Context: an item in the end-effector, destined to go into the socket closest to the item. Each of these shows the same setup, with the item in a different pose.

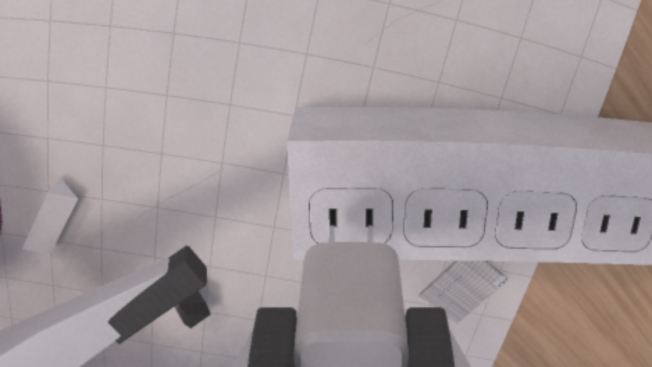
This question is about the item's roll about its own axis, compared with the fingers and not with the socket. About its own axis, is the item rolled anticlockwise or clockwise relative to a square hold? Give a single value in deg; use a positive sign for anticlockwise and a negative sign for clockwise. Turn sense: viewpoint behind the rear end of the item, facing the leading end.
0.0
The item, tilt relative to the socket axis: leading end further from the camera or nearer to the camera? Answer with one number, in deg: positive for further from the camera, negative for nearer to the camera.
0.0
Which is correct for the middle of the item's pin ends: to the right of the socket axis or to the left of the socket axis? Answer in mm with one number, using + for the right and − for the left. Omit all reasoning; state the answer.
0.0
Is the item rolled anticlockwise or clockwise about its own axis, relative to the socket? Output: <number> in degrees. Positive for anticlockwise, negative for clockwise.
0.0
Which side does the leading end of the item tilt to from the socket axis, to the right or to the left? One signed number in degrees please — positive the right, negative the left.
0.0
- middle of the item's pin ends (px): (351, 233)
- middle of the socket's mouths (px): (351, 218)
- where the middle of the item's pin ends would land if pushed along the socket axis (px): (351, 218)

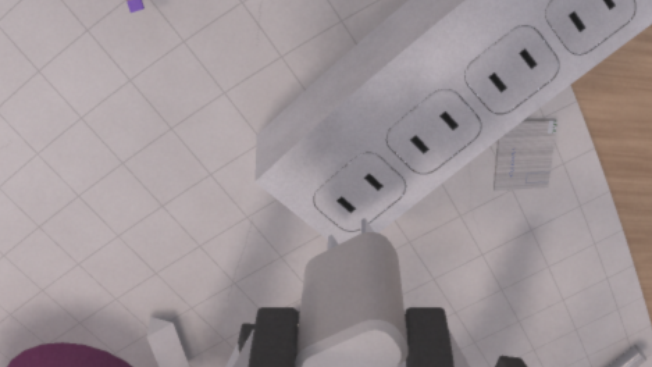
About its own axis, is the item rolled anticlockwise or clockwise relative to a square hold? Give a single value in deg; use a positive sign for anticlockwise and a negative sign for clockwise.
29.9
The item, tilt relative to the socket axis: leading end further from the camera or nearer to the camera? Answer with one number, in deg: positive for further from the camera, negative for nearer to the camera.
6.2
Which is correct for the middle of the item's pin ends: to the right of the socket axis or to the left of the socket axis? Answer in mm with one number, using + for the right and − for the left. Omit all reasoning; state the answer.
-5.6
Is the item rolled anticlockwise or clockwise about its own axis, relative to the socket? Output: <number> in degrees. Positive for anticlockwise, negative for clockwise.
-12.9
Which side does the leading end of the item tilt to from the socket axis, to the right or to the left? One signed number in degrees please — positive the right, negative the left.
5.0
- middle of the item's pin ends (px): (351, 233)
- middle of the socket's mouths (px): (359, 193)
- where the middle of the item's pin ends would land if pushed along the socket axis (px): (347, 214)

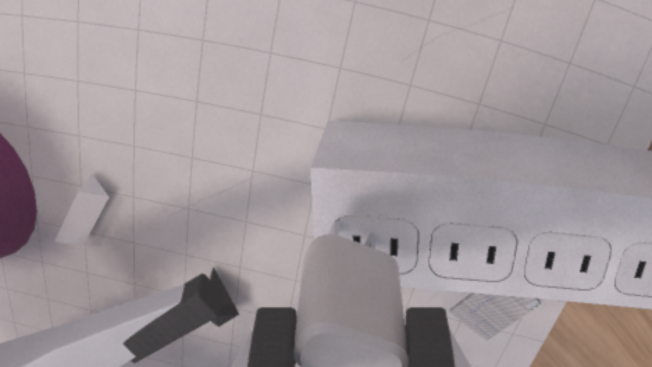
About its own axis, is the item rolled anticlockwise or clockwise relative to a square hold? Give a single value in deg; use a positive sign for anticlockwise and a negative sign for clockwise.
-22.7
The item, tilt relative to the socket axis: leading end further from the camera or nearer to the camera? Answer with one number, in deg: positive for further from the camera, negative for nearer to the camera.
6.5
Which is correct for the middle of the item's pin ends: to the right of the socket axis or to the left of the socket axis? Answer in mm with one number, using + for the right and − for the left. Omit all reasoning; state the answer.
-8.8
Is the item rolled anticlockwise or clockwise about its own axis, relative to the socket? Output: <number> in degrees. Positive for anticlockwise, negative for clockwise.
-22.7
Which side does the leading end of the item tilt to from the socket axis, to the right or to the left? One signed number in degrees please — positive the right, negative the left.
-6.2
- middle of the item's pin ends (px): (351, 233)
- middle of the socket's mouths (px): (375, 245)
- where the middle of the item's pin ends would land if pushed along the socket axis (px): (351, 231)

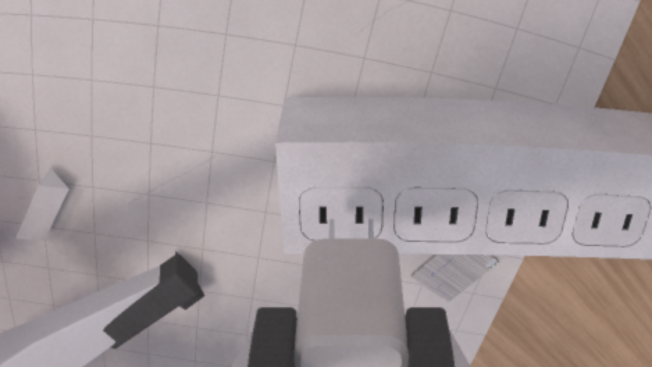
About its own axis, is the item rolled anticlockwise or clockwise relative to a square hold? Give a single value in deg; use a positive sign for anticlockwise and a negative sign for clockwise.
0.0
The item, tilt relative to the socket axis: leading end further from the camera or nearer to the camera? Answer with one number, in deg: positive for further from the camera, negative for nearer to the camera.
3.7
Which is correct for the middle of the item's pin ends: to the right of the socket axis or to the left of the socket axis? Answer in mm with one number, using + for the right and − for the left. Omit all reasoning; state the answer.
3.5
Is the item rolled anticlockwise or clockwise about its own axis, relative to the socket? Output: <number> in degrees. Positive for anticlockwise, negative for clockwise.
0.0
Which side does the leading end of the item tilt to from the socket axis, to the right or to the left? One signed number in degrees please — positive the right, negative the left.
0.1
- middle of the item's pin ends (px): (351, 226)
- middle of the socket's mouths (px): (341, 215)
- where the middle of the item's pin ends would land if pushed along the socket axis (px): (351, 207)

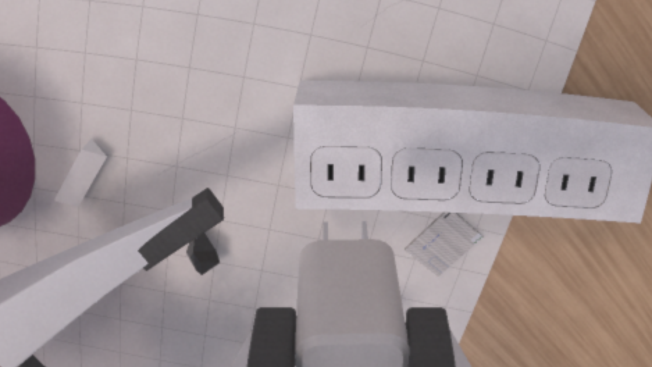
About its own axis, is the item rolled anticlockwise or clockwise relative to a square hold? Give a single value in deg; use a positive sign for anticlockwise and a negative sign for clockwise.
0.0
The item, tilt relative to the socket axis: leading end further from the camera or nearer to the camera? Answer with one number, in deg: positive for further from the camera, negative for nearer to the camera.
-2.2
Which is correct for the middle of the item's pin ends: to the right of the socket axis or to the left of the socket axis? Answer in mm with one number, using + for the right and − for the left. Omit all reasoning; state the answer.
-0.1
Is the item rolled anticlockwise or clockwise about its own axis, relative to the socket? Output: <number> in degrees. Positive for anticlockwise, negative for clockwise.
1.2
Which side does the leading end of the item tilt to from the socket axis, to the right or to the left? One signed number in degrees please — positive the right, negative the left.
-2.2
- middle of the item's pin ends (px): (344, 228)
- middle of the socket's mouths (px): (346, 172)
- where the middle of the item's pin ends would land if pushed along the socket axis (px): (345, 162)

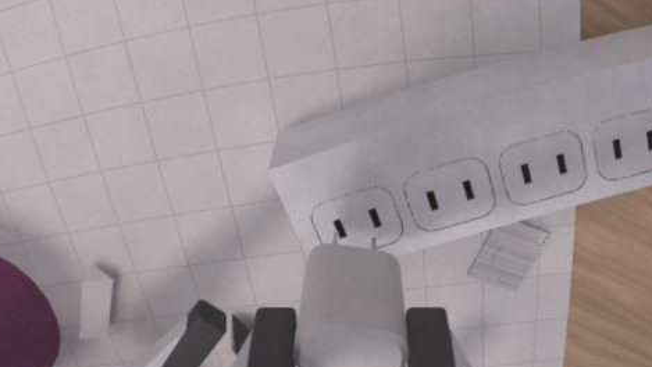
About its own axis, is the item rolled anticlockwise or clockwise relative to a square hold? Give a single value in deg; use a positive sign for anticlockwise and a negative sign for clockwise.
-9.4
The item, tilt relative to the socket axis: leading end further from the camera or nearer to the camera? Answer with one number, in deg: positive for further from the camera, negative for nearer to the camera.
3.9
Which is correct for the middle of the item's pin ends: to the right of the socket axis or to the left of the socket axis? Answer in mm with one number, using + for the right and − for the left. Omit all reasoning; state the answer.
-1.5
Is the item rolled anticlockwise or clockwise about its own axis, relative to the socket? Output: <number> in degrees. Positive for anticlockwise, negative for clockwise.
-29.0
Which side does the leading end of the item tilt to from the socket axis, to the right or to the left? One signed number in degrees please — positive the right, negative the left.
0.8
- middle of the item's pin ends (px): (353, 242)
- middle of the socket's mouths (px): (357, 223)
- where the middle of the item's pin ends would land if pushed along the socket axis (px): (353, 232)

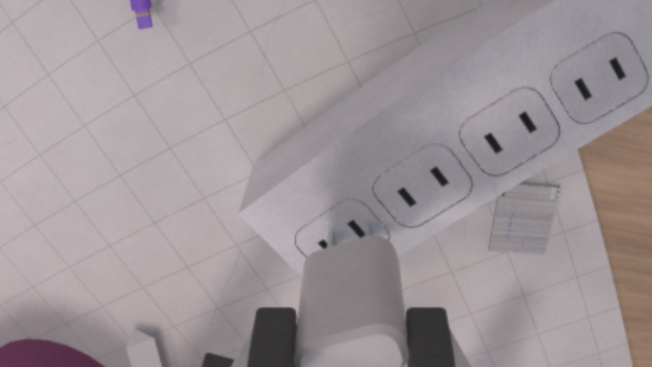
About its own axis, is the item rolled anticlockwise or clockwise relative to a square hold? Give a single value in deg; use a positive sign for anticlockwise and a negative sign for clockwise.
18.2
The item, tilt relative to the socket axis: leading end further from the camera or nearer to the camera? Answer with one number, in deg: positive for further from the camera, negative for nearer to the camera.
3.0
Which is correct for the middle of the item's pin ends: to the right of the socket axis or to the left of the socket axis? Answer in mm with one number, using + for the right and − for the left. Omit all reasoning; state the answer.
3.0
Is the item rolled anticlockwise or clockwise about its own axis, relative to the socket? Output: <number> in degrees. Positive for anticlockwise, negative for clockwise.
-19.6
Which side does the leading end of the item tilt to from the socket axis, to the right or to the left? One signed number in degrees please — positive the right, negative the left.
-0.7
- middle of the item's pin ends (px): (351, 233)
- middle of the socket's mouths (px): (341, 238)
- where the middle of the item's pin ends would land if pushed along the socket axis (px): (351, 232)
